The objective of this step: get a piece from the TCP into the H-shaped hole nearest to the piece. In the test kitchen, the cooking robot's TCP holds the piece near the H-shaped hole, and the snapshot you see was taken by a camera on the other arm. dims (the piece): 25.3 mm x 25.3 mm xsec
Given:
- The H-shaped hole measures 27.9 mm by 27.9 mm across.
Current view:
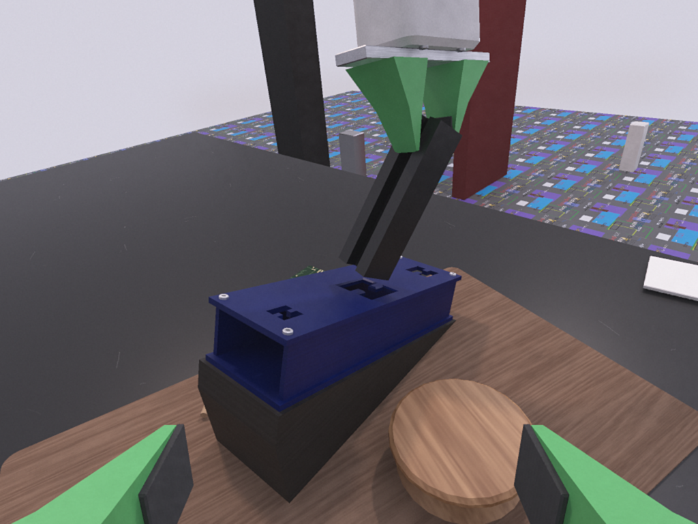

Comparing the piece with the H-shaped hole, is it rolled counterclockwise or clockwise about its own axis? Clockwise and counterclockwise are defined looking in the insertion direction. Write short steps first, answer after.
Across its leading end, its midline runs from (351, 260) to (376, 278)
Matched to the H-shaped hole, that would run from (349, 259) to (378, 279)
So it's rolled about 8° clockwise
=> clockwise
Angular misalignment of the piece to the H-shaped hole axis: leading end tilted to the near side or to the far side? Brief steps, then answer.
If it were straight, the piece would be seen about 73° from end-on
It's seen about 76° from end-on
Its back end leans 76 - 73 = 3° to the far side, so its leading end points to the near side
=> near side
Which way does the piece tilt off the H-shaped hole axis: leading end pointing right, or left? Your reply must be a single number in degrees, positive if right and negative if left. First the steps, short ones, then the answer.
Leading end at (363, 269)
50 mm back along its center line: (398, 198)
If it were straight, that would be at (375, 191)
The difference has a component of 23.7 px right
At about 1.62 px/mm, that's 23.7 / 1.62 = 14.6 mm
Its back end leans asin(14.6 / 50) = 17° that way, so its leading end points left
=> -17
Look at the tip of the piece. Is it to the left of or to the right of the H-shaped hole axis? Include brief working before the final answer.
Leading end at (363, 269), H-shaped hole at (367, 287)
Gap along the axis ≈ 12.0 mm
Pushed straight in, it lands at (360, 286)
Its miss has a component of 6.3 px left
Scale that way ≈ 1.54 px/mm
Offset = 6.3 / 1.54 = 4.1 mm
=> left
